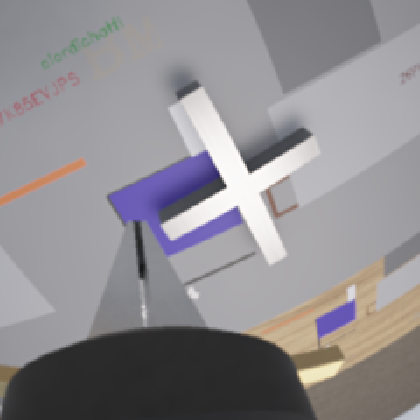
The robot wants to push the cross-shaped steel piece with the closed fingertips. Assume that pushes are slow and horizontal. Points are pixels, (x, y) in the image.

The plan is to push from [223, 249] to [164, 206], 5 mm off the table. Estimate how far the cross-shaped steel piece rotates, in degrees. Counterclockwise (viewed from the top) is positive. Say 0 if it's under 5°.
-19
